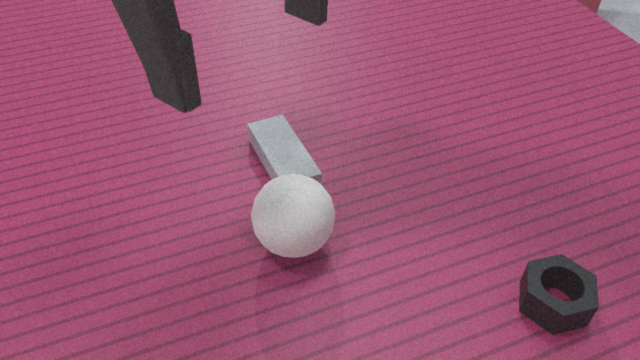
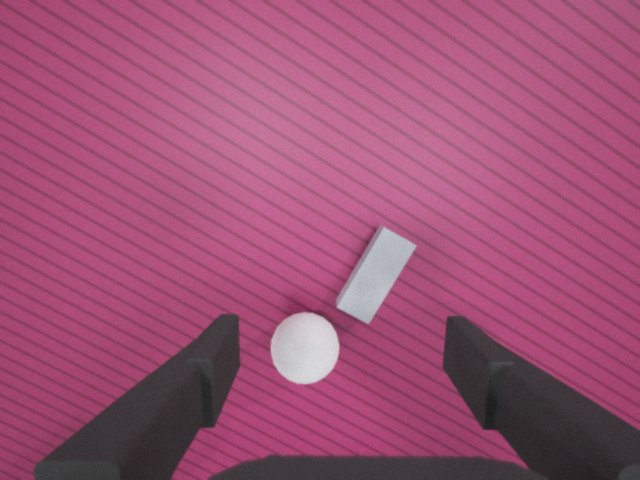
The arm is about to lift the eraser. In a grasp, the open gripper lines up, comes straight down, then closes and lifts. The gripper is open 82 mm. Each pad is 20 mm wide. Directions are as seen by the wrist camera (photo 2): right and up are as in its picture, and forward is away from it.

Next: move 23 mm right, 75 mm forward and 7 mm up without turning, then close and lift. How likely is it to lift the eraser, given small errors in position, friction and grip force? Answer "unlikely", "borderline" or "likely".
unlikely

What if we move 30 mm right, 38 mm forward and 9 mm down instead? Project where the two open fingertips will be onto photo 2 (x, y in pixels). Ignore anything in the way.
[315, 335] and [474, 336]

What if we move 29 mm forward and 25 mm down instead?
[253, 374] and [422, 375]

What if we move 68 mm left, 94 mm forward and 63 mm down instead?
[173, 391] and [293, 392]

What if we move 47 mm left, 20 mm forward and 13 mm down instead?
[149, 356] and [326, 357]
